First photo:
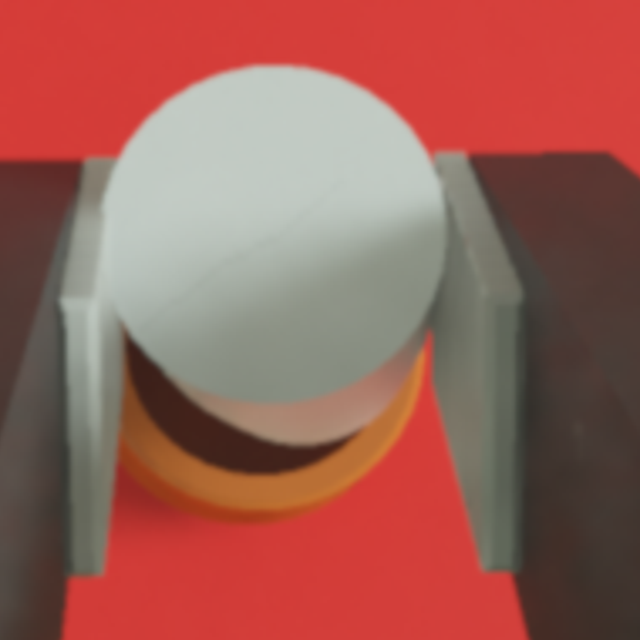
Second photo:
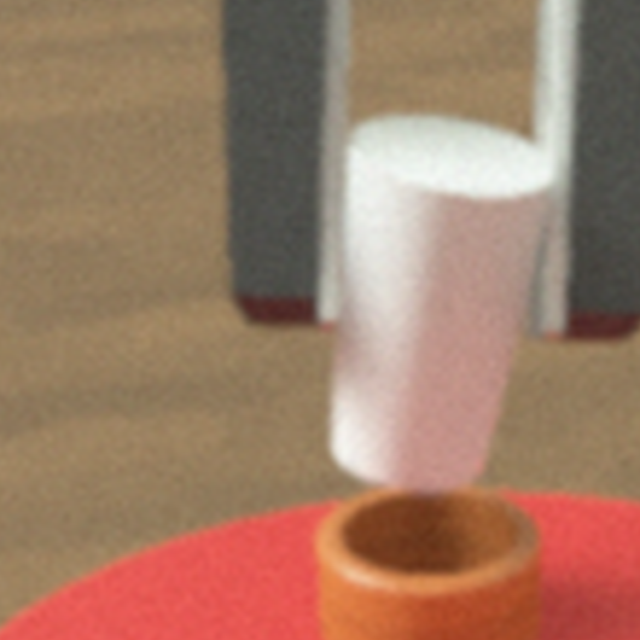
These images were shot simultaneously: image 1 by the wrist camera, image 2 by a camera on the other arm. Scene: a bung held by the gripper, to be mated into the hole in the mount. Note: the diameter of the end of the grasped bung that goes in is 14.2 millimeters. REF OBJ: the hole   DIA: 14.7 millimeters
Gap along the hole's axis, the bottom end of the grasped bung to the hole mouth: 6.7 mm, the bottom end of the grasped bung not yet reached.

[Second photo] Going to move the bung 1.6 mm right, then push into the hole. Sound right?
Not yet. Swing the bung's upper end 9° left, pivoting on its tip. Then make that move, and slide it straight in.
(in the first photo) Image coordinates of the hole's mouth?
[259, 343]
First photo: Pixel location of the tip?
[301, 331]
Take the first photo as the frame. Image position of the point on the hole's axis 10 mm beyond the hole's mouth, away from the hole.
[276, 311]
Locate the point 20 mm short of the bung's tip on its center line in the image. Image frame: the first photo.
[278, 253]
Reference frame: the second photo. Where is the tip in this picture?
[408, 454]
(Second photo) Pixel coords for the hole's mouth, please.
[429, 532]
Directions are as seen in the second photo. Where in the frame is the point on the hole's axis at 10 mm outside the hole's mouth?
[427, 418]
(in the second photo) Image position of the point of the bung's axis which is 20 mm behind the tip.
[444, 212]
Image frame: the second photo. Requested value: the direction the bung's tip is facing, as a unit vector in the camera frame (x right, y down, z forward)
[-0.16, 0.79, 0.60]
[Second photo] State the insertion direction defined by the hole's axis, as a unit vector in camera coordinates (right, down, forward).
[-0.01, 0.80, 0.61]
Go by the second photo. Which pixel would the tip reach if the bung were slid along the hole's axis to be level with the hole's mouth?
[409, 530]
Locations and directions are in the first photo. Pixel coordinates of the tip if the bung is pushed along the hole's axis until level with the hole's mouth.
[288, 351]
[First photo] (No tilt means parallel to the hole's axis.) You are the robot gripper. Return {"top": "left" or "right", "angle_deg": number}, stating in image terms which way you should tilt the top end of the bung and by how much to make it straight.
{"top": "right", "angle_deg": 9}
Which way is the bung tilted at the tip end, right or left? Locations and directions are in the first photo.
Right
